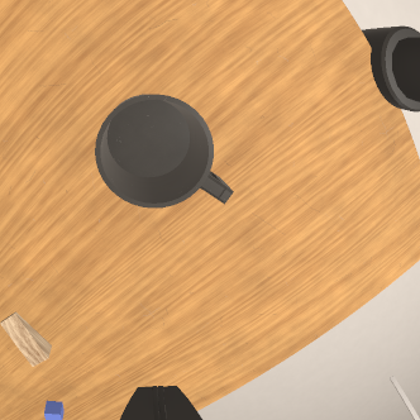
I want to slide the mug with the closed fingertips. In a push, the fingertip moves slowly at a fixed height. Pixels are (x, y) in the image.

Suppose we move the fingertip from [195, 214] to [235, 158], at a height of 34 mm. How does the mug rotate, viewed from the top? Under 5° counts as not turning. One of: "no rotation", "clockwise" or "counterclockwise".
counterclockwise
